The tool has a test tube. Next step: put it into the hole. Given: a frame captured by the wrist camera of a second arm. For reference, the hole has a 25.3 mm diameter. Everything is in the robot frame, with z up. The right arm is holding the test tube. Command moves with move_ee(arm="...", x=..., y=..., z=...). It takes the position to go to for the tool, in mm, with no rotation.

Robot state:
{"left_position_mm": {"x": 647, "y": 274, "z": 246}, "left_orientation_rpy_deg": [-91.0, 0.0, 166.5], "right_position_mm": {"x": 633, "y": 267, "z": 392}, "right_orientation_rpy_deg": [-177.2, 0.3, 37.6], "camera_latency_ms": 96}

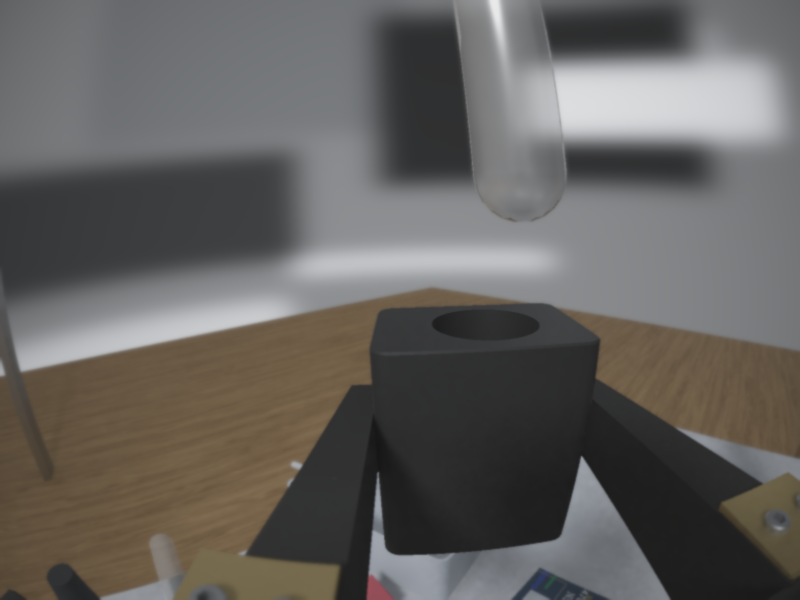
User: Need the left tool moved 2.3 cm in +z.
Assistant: move_ee(arm="left", x=647, y=274, z=269)
